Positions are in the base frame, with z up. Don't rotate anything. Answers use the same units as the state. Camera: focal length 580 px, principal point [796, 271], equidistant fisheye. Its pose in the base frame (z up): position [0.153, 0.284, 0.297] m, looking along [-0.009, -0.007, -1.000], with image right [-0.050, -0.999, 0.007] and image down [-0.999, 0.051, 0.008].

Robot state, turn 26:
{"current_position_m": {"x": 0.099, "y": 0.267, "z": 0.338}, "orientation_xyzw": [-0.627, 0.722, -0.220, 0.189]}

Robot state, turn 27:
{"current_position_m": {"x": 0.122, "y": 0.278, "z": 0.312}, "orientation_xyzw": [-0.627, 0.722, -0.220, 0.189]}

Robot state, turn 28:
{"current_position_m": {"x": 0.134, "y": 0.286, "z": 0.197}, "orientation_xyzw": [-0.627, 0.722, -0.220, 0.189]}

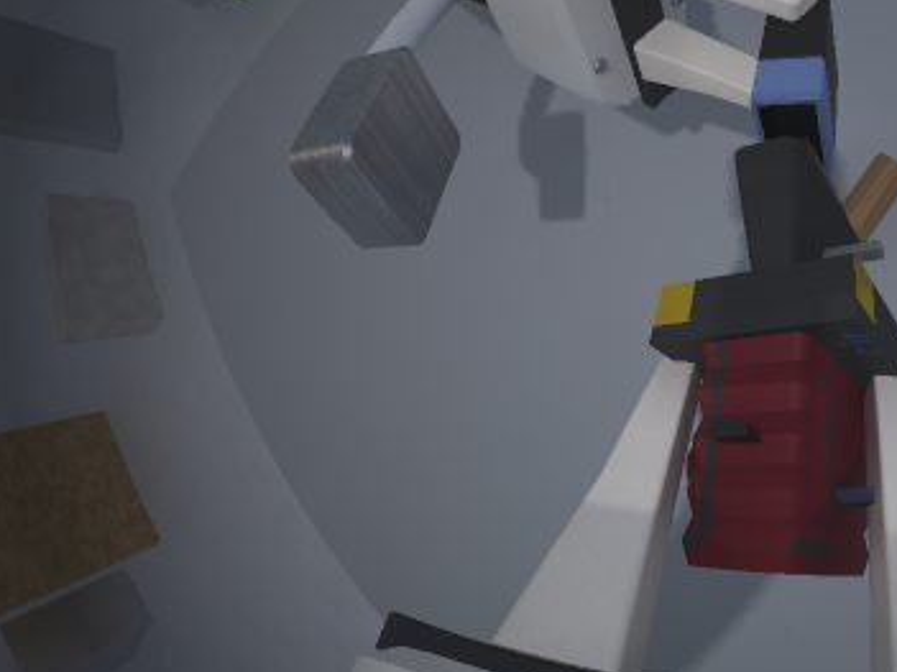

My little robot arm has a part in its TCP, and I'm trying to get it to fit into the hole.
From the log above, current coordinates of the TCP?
{"x": 0.134, "y": 0.286, "z": 0.197}
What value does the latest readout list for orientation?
[-0.627, 0.722, -0.220, 0.189]
